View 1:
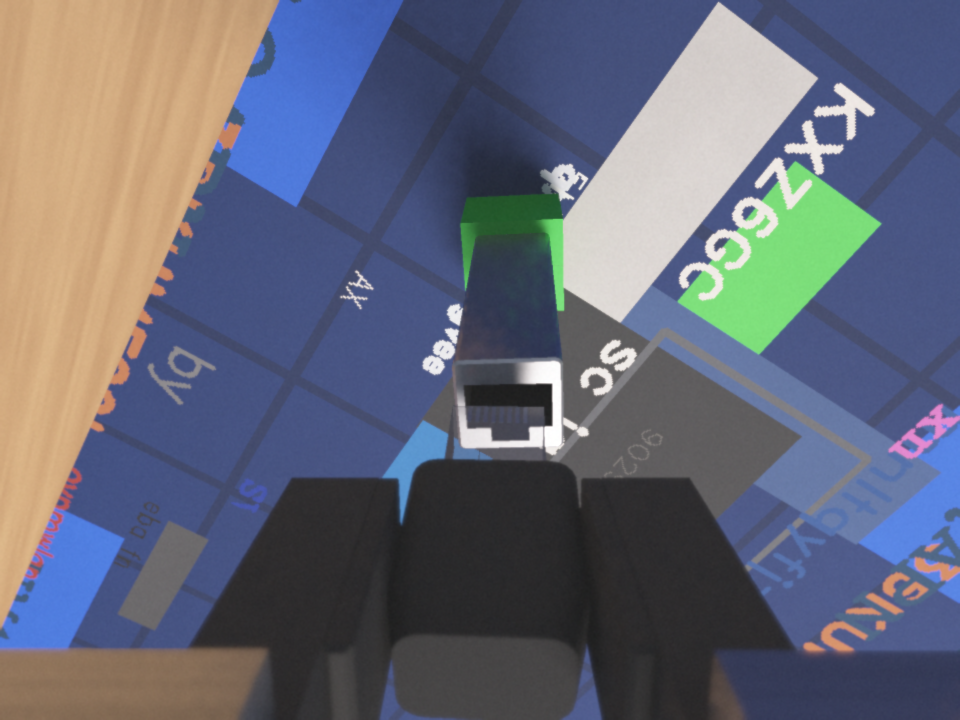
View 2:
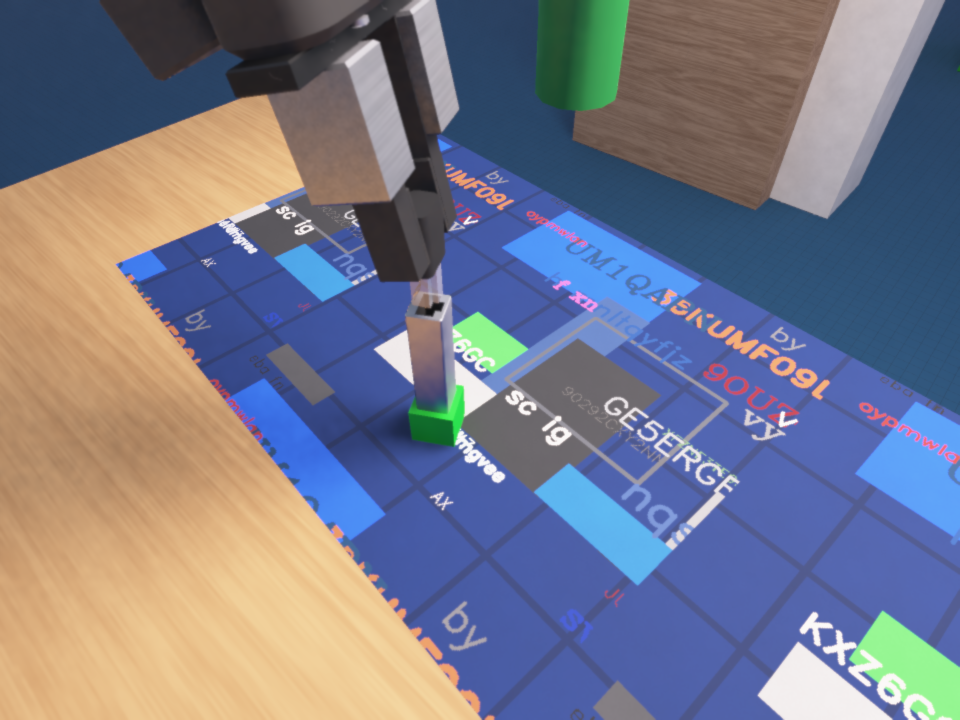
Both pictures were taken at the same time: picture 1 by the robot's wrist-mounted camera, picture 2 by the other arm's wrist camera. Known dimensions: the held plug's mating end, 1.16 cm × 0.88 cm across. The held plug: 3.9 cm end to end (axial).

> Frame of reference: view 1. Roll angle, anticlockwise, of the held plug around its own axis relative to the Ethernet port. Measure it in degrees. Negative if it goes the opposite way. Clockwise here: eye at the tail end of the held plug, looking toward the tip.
-2.8
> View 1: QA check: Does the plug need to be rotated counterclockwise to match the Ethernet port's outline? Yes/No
Yes
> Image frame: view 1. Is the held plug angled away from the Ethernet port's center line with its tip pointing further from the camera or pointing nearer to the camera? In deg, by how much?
0.0 degrees
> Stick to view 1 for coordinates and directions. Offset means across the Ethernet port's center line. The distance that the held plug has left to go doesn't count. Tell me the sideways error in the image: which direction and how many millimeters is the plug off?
Left, 1.3 mm
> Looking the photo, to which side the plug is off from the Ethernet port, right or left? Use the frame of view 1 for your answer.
Left
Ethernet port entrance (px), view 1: (509, 406)
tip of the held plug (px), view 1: (498, 427)
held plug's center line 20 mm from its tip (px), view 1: (492, 530)
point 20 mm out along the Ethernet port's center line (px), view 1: (506, 499)
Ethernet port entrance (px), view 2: (428, 305)
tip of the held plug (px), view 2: (426, 296)
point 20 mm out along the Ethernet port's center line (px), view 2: (424, 261)
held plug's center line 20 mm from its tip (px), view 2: (422, 251)
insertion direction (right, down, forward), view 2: [0.01, 0.70, 0.72]
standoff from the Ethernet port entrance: 5.1 mm
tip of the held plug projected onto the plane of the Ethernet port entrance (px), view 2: (427, 307)
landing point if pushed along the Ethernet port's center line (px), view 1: (499, 406)
